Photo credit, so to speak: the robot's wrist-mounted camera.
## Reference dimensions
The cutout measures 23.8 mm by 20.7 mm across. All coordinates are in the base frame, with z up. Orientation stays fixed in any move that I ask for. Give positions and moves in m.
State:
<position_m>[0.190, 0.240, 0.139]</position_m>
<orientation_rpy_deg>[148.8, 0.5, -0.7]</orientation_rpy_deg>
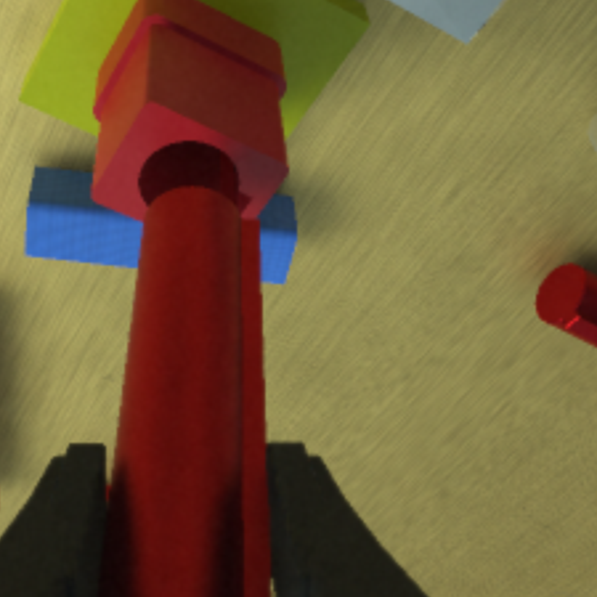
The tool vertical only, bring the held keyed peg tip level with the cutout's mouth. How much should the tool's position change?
[0.000, 0.000, -0.015]

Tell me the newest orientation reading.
[148.8, 0.5, -0.7]
